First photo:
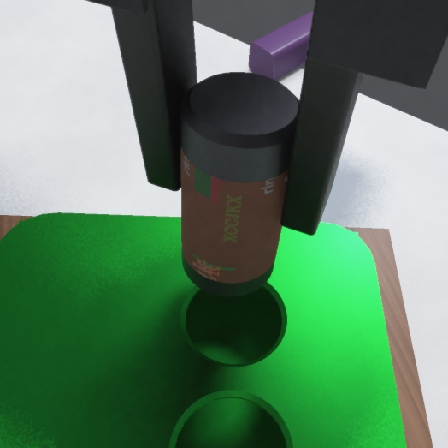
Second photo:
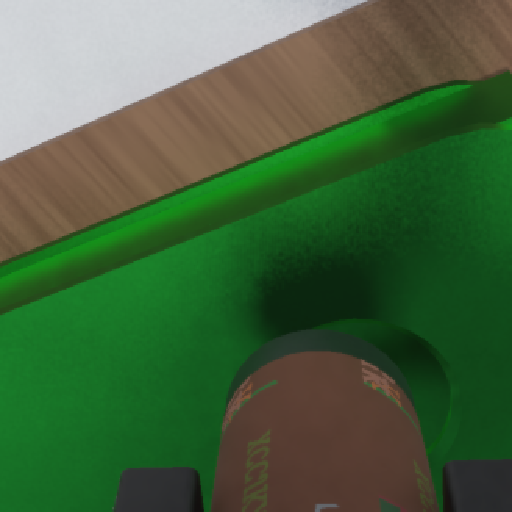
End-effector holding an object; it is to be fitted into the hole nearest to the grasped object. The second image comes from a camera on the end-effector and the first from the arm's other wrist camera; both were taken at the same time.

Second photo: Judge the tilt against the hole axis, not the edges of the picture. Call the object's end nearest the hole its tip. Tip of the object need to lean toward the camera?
Yes
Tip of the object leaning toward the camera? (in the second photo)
No
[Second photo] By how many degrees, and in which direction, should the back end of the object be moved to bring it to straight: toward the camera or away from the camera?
5.4°, away from the camera
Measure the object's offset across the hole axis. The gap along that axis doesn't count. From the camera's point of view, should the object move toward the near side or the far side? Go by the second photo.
Toward the far side.
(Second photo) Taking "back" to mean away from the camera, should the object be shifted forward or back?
back
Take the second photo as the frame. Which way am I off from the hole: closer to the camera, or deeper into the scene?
Closer to the camera.
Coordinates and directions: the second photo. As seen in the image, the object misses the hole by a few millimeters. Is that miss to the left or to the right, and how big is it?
To the left, 6 mm
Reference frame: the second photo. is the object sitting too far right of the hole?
no
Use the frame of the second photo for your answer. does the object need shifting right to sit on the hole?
yes
